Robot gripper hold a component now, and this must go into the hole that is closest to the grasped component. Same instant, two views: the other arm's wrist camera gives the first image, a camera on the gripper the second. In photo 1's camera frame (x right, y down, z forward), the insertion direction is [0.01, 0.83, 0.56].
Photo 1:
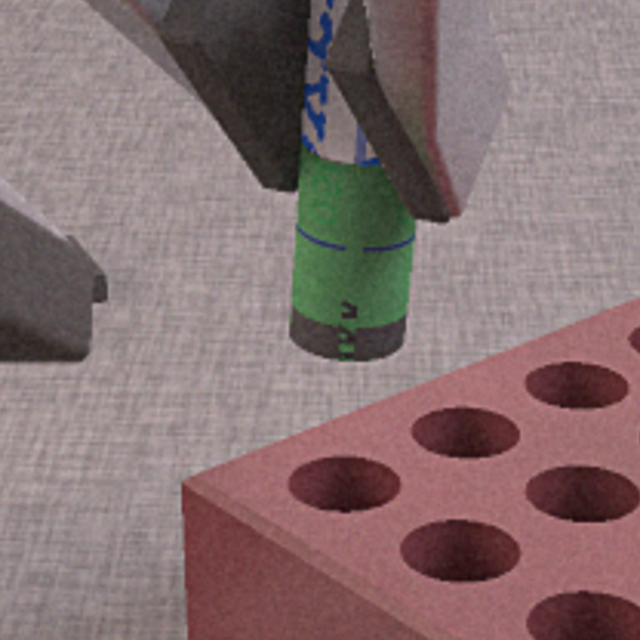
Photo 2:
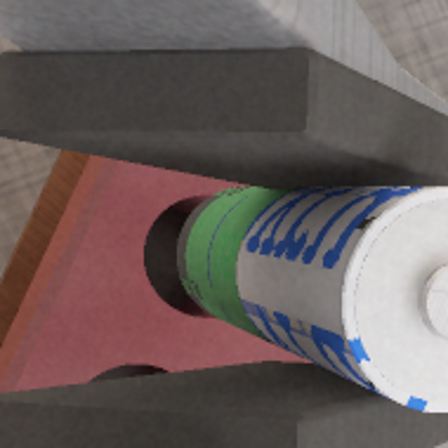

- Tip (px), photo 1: (346, 337)
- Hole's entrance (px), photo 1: (344, 483)
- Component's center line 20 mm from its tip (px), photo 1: (356, 216)
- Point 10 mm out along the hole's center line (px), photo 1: (345, 429)
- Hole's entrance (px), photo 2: (209, 256)
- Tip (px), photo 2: (249, 255)
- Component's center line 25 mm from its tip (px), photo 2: (305, 268)
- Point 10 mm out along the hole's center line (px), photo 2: (223, 256)
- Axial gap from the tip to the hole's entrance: 26.2 mm
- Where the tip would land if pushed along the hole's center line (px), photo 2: (209, 257)
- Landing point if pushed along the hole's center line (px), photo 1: (344, 483)
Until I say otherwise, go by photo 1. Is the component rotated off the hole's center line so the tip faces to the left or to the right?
Left
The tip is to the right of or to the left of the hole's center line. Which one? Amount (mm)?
0.1 mm right
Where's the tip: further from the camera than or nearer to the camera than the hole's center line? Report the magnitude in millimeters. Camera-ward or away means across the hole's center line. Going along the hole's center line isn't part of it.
0.0 mm
